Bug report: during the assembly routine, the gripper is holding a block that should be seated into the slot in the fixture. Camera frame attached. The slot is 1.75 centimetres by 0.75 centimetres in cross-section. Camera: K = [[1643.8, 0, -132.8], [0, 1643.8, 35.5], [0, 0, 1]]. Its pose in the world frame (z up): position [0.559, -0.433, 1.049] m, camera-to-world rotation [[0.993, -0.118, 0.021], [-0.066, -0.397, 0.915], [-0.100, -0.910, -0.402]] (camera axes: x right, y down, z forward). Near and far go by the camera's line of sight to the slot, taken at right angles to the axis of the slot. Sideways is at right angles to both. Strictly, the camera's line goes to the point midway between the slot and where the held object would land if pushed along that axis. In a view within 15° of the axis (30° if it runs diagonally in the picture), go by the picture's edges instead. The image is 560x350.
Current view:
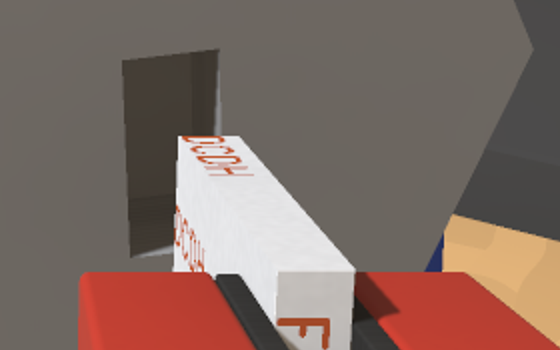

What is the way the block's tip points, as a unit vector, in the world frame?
[0.04, 0.97, -0.22]
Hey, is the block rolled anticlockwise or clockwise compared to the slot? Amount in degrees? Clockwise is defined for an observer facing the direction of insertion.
Clockwise, 6 degrees
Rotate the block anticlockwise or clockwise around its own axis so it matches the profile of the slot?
Anticlockwise
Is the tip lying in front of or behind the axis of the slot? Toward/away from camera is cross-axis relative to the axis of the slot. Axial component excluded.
Behind
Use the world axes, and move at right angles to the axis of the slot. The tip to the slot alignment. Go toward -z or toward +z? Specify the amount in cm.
+z, 0.24 cm
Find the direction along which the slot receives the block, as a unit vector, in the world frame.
[0.00, 1.00, 0.00]
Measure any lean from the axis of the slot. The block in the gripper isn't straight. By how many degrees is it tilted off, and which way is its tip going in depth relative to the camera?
13°, tip away from the camera
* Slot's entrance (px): [173, 156]
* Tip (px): [204, 229]
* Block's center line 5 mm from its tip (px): [218, 250]
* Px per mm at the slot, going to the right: 13.0
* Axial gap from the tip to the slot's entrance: 0.73 cm
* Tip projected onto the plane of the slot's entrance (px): [180, 182]
